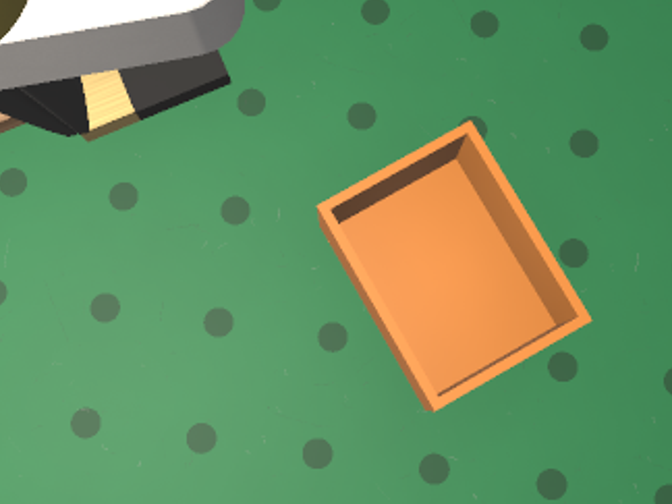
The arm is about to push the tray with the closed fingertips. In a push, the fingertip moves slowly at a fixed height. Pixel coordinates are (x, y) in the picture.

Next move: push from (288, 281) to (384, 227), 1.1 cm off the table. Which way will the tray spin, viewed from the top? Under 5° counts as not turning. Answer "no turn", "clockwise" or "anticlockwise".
clockwise
